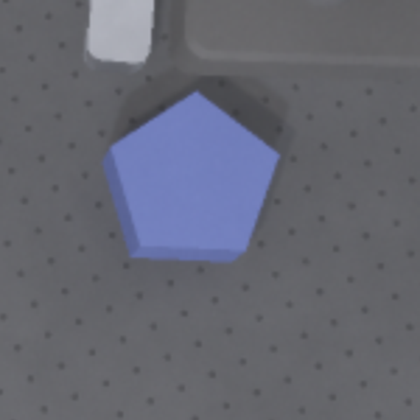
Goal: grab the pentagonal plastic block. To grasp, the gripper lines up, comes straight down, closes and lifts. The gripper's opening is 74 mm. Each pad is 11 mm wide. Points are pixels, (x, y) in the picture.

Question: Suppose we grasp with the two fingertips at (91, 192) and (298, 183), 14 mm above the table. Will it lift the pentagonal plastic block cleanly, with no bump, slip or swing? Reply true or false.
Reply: true
